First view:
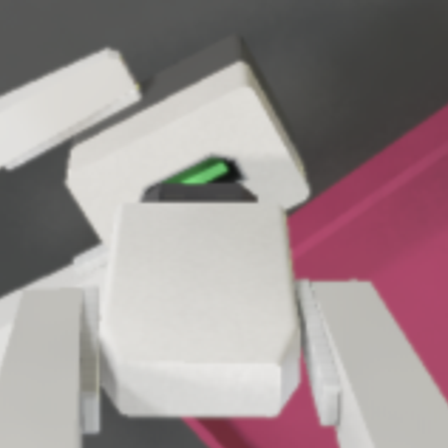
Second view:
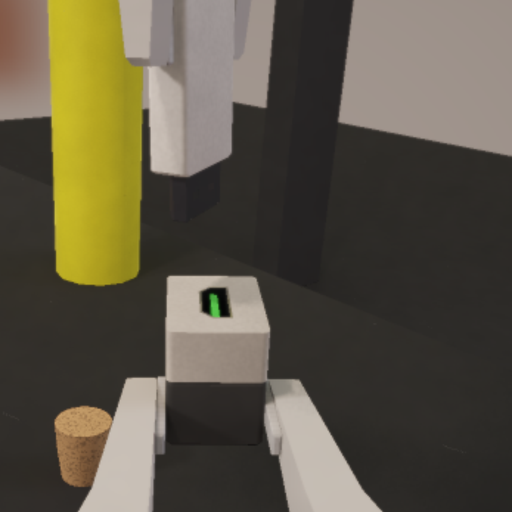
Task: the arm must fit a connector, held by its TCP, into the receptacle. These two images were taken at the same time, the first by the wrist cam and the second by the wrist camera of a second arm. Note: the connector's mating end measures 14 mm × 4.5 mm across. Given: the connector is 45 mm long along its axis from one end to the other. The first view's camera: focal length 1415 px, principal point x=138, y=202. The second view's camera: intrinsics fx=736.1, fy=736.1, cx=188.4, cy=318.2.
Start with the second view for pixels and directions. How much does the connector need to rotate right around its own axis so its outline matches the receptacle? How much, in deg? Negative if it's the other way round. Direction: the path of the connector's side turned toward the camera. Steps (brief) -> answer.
Across its tip, its midline runs from x=182, y=209 to x=203, y=212
Matched to the receptacle, that would run from x=181, y=211 to x=205, y=211
So it's rolled about 28° left
=> 28
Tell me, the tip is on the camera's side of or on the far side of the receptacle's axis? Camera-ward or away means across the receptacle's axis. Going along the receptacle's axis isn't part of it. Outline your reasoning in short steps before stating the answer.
The second view: tip at x=193, y=211, receptacle at x=214, y=301
The first view: tip at x=200, y=199, receptacle at x=188, y=187
Let g be the gap along the axis, d the offset away from the second view's camera, and s the offset to the right in the second view
s ≈ -4.6 mm
In the second view it looks 16.9 mm out along the axis: 0.92 g + 0.39 d + 0.01 s = 16.9
In the first view it looks 1.4 mm across the axis (right is positive): 0.92 d + 0.39 s = 1.4
Solving: g = 16.9 mm, d = 3.5 mm
=> far side
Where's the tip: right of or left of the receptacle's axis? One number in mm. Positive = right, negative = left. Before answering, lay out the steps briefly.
Tip at x=193, y=211, receptacle at x=214, y=301
Gap along the axis ≈ 16.9 mm
Pushed straight in, it lands at x=191, y=294
Its miss has a component of 23.7 px left
Scale that way ≈ 5.11 px/mm
Offset = 23.7 / 5.11 = 4.6 mm
=> -4.6
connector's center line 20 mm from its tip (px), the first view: x=199, y=271
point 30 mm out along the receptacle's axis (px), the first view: x=193, y=290
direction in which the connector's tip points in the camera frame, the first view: [0.04, -0.40, 0.91]
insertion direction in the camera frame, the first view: [0.01, -0.41, 0.91]
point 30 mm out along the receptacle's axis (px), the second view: x=220, y=145
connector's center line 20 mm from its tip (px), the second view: x=192, y=102
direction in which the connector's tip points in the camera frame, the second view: [0.00, 0.90, 0.43]
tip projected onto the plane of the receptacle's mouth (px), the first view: x=196, y=148
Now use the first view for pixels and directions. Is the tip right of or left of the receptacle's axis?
right
